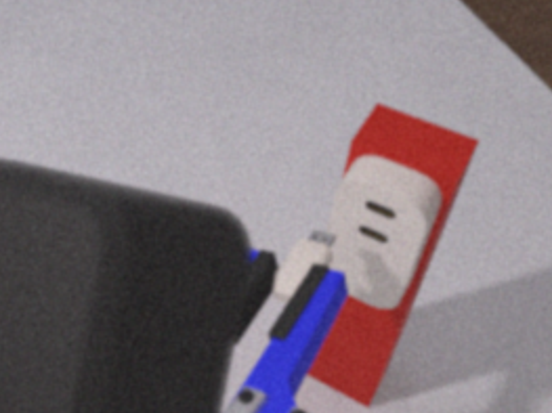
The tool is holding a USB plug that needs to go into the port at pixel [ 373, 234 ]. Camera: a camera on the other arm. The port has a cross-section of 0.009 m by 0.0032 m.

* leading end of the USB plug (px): [325, 233]
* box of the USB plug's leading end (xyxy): [313, 229, 336, 238]
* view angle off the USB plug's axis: 56°
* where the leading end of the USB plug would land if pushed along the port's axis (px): [343, 204]
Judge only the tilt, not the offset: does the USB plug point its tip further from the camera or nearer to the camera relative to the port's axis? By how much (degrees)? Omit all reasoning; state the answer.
3° nearer
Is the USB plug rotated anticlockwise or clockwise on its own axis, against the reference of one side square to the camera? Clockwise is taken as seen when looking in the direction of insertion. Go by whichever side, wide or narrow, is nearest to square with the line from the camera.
anticlockwise
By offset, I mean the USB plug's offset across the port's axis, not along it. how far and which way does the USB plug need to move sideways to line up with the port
13.2 mm right
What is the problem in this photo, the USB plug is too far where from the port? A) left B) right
A
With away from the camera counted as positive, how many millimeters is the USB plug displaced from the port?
-5.8 mm
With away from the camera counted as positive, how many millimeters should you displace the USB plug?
5.8 mm
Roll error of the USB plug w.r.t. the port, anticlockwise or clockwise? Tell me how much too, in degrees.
Hard to tell from this view: probably between 10° clockwise and 22° anticlockwise. I'd look again from closer, or from another side.
